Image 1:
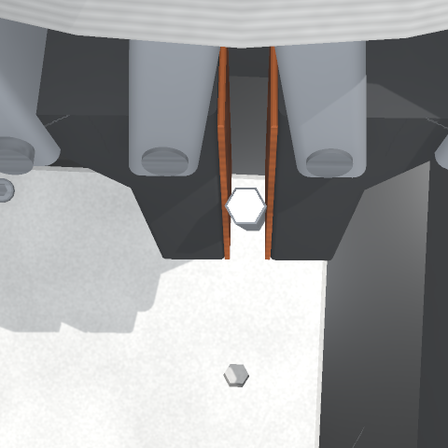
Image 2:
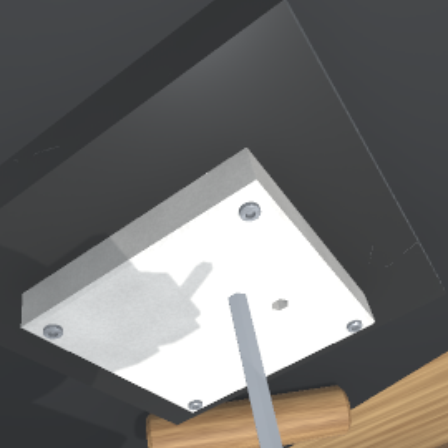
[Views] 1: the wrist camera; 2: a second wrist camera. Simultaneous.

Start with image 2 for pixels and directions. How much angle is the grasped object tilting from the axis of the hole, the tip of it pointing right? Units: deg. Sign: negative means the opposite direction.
0
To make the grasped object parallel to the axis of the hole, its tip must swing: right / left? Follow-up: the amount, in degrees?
0°
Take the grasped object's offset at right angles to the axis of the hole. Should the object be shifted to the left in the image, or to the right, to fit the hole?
It should be shifted to the right.
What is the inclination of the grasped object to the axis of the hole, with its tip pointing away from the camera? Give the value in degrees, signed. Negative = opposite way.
-2
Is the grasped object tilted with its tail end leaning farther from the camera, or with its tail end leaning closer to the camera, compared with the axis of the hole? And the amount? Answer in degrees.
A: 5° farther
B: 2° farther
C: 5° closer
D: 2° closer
B
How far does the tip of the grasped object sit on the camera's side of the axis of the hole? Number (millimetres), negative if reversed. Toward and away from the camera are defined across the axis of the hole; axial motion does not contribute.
+30
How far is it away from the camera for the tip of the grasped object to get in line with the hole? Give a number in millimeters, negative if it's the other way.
+30
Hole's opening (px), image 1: x=236, y=375
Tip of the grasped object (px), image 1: x=253, y=220
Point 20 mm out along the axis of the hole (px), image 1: x=234, y=390
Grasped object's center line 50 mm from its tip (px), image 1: x=248, y=210
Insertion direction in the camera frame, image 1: [0.00, -0.01, 1.00]
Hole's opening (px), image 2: x=280, y=304
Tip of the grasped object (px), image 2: x=237, y=298
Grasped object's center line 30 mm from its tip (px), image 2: x=265, y=420
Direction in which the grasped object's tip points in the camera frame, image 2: [-0.21, -0.82, 0.54]
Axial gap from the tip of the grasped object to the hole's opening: 17 mm
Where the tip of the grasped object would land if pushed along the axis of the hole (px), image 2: x=224, y=242
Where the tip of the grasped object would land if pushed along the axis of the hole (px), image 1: x=253, y=224
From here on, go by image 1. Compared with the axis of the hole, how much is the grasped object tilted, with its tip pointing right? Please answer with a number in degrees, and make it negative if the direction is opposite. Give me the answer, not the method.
+1
